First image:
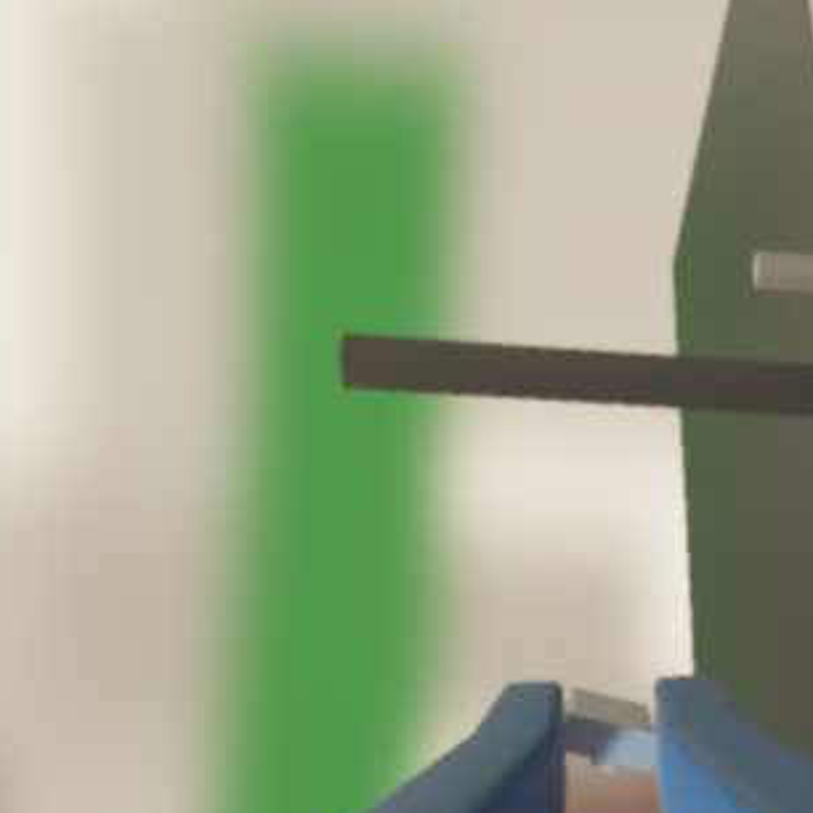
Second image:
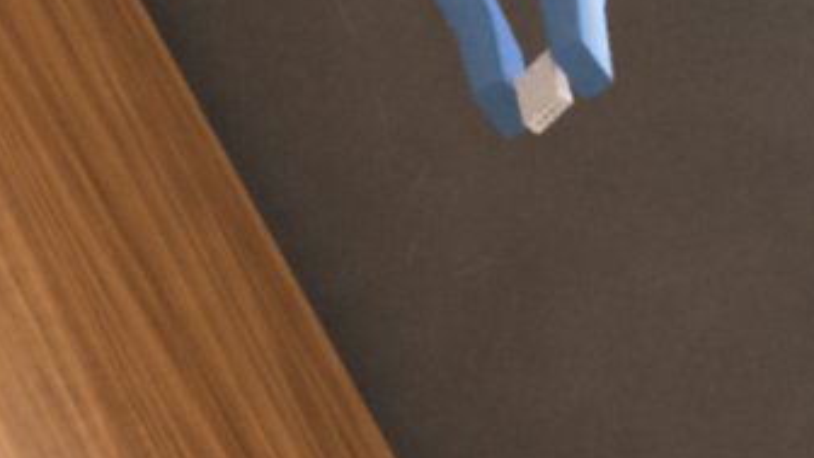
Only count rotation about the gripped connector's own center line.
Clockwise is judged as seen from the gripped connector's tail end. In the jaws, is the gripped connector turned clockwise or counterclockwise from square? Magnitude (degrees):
Clockwise, 17 deg

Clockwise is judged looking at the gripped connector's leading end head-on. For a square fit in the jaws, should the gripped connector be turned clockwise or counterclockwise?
Clockwise

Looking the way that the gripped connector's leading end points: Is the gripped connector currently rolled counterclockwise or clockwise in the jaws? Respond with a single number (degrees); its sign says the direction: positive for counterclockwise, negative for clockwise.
-17

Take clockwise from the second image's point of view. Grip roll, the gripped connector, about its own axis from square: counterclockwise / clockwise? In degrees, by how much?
Counterclockwise, 17 deg
